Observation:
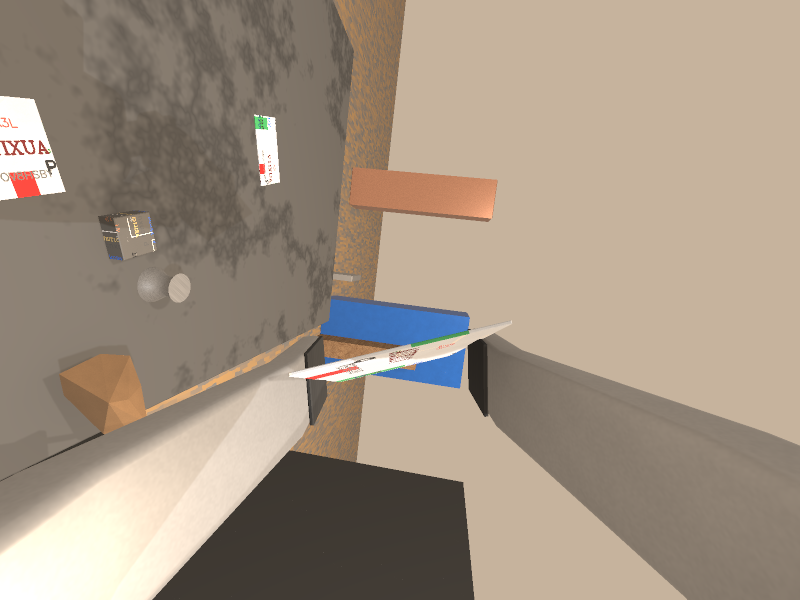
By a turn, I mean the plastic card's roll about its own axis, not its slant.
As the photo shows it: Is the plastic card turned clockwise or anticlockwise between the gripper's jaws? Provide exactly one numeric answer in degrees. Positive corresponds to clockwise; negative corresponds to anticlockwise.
-11

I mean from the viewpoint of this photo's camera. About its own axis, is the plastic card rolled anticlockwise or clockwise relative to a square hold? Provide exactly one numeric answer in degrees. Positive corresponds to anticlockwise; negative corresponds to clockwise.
+11
